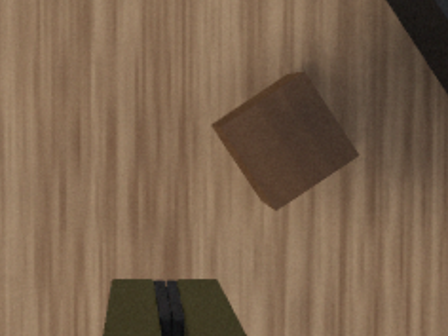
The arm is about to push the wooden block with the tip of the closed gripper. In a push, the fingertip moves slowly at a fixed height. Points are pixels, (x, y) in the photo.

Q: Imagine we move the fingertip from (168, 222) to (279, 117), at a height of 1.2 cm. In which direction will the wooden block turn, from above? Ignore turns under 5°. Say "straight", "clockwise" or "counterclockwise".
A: clockwise
